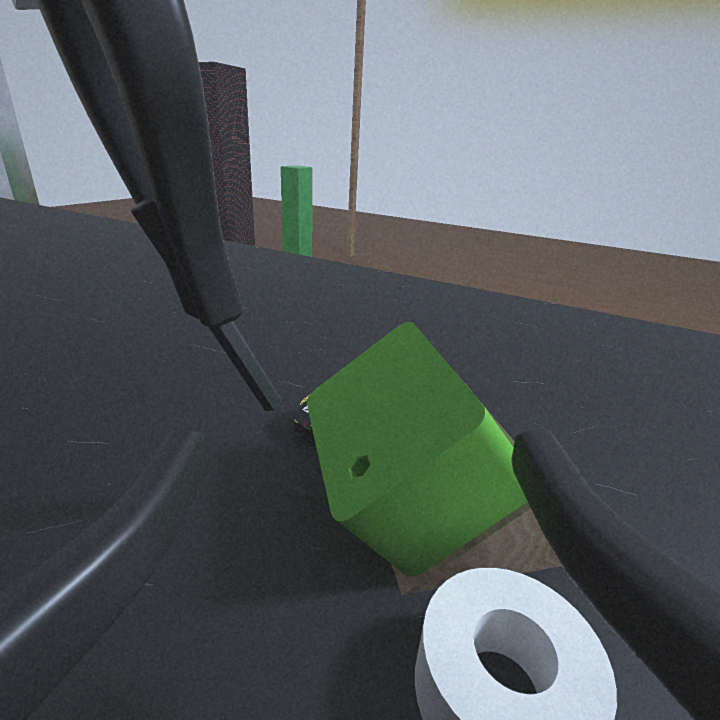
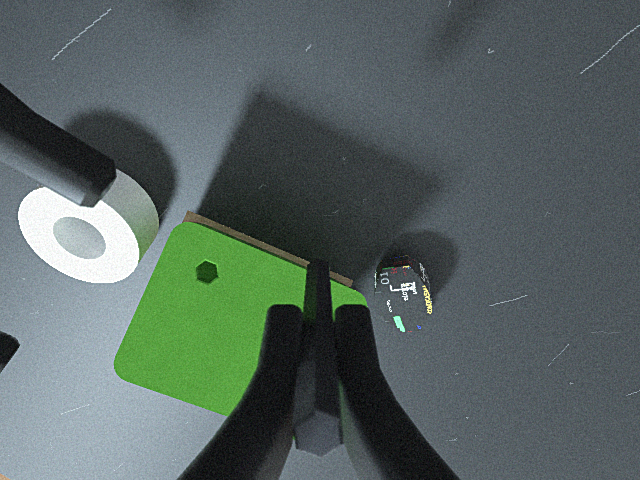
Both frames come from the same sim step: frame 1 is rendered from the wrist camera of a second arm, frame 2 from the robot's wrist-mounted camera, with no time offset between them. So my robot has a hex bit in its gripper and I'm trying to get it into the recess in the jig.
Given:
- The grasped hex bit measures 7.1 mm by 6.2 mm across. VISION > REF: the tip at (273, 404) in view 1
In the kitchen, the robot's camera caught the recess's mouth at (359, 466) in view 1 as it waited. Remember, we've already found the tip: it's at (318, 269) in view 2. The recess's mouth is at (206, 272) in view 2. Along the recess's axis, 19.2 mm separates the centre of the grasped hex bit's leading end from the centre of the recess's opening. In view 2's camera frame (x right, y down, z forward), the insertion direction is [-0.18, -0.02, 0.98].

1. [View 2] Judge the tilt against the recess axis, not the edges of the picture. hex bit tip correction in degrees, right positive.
-10
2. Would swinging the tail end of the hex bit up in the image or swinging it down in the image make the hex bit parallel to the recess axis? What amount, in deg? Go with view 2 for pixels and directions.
Up, 11°
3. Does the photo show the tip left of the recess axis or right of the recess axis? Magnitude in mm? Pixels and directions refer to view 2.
Right, 32 mm
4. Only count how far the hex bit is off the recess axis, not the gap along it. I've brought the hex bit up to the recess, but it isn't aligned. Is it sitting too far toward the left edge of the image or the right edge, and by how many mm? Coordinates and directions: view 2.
The right edge, 32 mm
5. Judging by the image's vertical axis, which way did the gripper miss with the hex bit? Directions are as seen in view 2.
Up
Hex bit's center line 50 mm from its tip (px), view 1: (191, 279)
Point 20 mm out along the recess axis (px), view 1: (318, 428)
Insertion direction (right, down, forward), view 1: [0.57, 0.65, 0.50]
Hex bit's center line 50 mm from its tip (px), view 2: (318, 353)
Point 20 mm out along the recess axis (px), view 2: (201, 279)
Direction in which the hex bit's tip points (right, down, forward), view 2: [0.00, -0.21, 0.98]
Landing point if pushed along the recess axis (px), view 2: (308, 263)
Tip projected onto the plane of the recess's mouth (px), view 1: (309, 437)
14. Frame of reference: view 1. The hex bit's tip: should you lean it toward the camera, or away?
toward
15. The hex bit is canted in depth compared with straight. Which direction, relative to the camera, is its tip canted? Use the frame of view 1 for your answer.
Away from the camera
